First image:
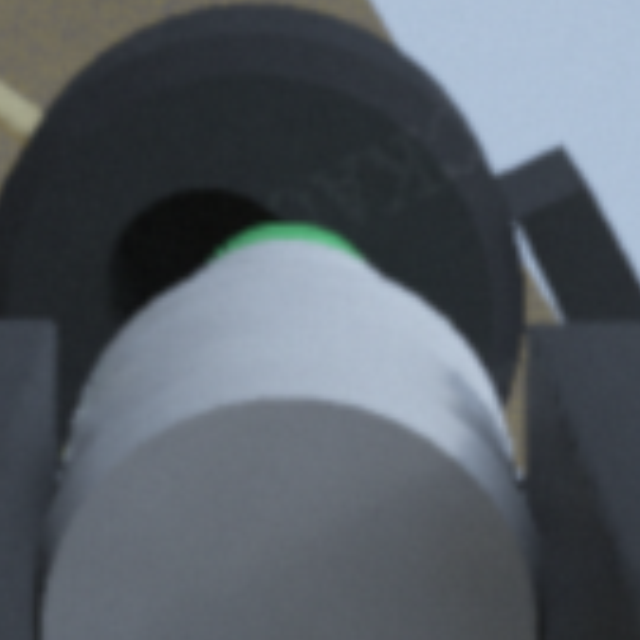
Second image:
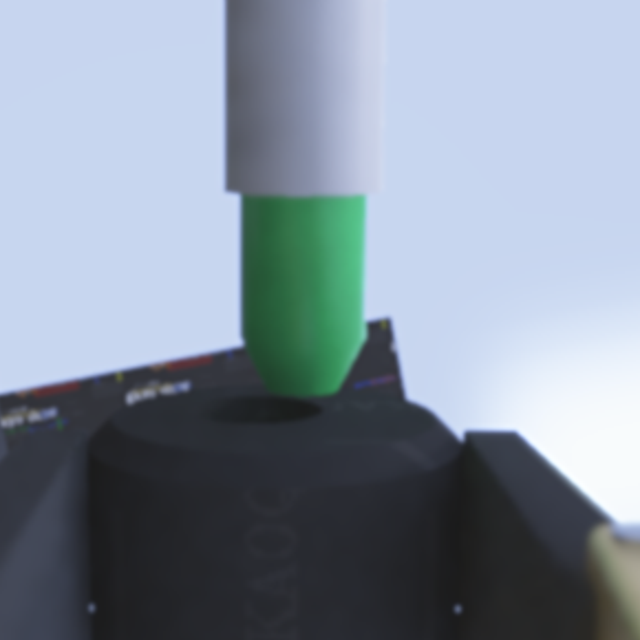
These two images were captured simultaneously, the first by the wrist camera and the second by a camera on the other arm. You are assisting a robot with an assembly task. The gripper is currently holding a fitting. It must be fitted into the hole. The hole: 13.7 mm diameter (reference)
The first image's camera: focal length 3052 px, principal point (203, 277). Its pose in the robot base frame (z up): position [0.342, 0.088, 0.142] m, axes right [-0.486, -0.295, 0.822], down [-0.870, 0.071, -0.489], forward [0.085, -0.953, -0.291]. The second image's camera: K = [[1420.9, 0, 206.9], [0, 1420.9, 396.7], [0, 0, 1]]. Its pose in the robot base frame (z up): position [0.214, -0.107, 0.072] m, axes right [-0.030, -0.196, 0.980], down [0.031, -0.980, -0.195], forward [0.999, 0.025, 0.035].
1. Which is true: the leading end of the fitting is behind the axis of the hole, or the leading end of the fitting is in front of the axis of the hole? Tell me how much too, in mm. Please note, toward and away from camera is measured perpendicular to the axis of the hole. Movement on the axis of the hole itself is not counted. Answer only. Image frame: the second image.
In front, 2.8 mm
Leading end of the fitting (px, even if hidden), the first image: (287, 304)
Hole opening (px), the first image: (206, 288)
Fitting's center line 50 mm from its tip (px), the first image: (288, 492)
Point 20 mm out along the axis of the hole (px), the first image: (197, 350)
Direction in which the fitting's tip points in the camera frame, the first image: [0.03, -0.18, 0.98]
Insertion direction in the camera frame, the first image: [0.03, -0.18, 0.98]
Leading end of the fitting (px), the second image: (301, 388)
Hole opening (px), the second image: (255, 409)
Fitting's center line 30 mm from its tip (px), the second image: (303, 79)
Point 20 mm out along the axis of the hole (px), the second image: (255, 211)
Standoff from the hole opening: 2.7 mm
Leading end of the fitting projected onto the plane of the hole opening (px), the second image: (301, 415)
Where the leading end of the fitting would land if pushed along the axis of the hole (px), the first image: (287, 296)
